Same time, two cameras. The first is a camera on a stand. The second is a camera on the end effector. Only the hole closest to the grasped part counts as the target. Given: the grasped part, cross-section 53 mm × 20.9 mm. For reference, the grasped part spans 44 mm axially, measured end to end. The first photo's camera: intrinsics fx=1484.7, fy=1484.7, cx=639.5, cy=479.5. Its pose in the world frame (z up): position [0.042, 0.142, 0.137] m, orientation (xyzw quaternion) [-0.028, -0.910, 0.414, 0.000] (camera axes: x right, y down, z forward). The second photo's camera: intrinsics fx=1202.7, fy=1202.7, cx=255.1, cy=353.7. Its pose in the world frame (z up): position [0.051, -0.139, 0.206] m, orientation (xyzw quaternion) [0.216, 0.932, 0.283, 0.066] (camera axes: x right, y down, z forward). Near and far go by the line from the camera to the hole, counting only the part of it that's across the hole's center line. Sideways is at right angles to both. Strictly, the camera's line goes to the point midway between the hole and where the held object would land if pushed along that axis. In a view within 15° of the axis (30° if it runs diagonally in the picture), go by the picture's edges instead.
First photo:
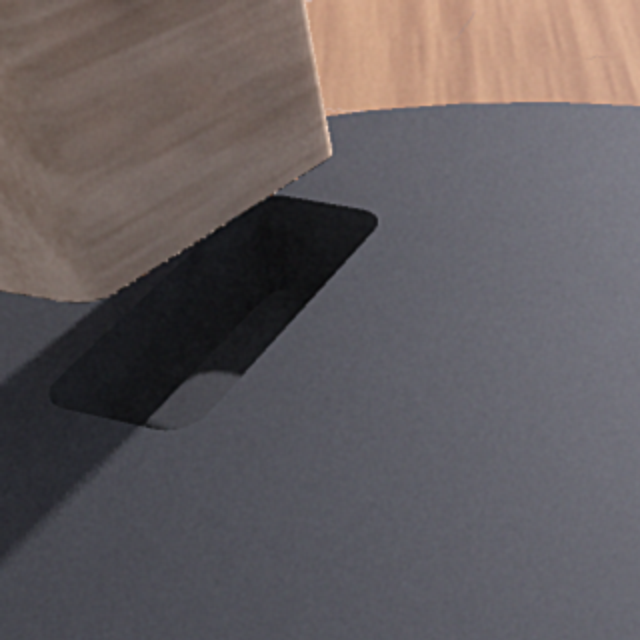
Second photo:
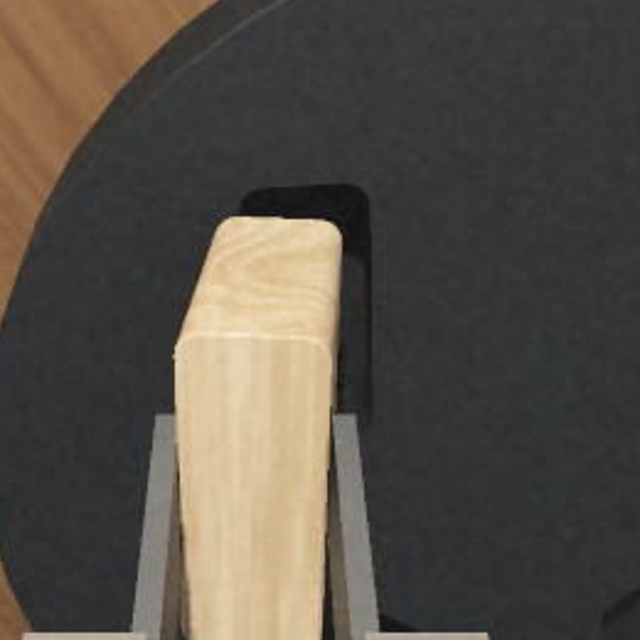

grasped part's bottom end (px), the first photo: (167, 214)
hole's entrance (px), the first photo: (225, 300)
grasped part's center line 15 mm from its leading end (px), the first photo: (140, 104)
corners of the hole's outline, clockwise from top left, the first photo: (33, 401), (256, 190), (389, 213), (187, 436)
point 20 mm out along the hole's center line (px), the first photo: (193, 171)
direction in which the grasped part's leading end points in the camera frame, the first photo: [0.06, 0.84, 0.54]
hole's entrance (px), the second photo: (309, 323)
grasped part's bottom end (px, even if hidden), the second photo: (276, 362)
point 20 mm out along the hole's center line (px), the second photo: (313, 387)
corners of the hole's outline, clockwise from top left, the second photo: (235, 189), (370, 182), (372, 440), (255, 445)
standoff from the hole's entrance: 12.4 mm
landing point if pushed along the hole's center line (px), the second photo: (275, 324)
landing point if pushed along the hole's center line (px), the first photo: (188, 292)
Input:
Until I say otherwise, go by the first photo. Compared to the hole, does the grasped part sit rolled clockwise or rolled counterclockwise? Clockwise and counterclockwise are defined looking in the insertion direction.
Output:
clockwise
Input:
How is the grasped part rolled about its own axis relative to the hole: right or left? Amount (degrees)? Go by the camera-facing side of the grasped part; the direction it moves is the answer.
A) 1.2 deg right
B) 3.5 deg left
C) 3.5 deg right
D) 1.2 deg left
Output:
B
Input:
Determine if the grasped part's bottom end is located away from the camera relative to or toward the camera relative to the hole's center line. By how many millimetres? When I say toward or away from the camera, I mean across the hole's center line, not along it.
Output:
4.0 mm away
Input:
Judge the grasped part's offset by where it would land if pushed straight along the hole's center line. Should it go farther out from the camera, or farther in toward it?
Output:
Farther in toward the camera, 4.0 mm.
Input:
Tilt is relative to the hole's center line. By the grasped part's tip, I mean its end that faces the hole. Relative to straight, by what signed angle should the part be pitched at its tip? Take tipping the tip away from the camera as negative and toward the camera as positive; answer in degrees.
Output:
-8.9°
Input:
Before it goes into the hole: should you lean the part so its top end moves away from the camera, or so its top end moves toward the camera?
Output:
toward
